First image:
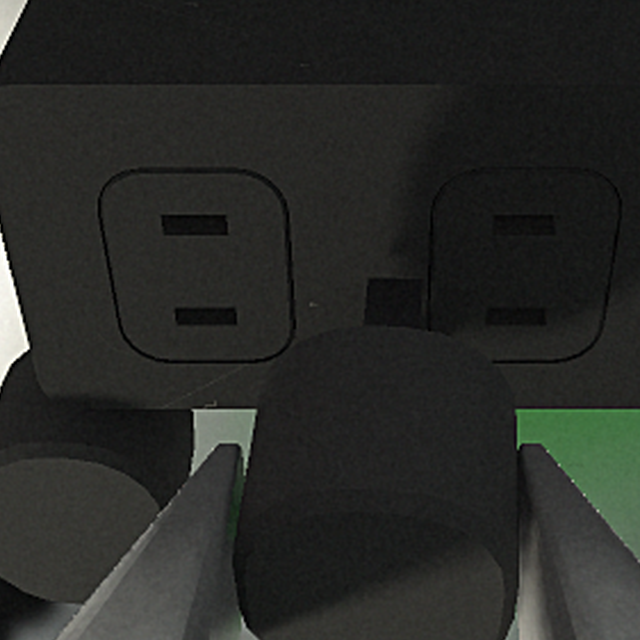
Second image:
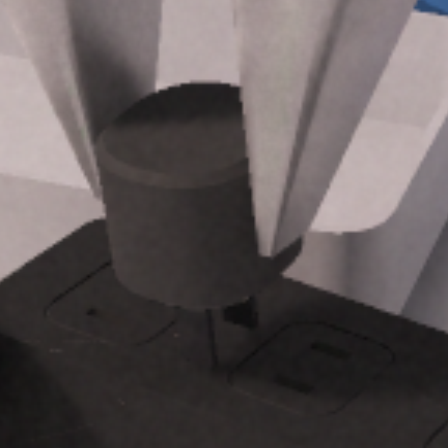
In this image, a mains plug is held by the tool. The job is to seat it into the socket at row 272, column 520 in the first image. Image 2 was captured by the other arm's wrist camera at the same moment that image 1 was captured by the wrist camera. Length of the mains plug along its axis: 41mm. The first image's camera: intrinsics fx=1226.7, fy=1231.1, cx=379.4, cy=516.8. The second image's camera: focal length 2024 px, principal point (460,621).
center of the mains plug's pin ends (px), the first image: (395,323)
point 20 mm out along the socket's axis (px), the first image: (535,379)
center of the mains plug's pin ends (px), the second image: (220,343)
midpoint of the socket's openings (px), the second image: (312,367)
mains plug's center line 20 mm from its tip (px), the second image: (208,242)
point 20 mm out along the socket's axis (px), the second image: (315,264)
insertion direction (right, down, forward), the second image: [-0.07, 0.76, 0.64]
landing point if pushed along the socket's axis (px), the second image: (220,355)
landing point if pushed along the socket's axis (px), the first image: (395,311)

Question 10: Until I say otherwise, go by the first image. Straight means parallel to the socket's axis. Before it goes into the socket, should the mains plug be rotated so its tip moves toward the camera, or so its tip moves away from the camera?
It should be rotated so its tip moves away from the camera.

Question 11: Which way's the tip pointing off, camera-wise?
Toward the camera.

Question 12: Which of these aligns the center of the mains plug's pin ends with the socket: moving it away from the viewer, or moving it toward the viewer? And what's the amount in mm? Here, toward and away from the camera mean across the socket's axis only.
4 mm toward

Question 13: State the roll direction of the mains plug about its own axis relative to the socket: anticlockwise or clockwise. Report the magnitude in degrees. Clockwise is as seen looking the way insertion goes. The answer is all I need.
0°

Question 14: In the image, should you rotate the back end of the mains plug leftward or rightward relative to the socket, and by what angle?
Rightward, 4°
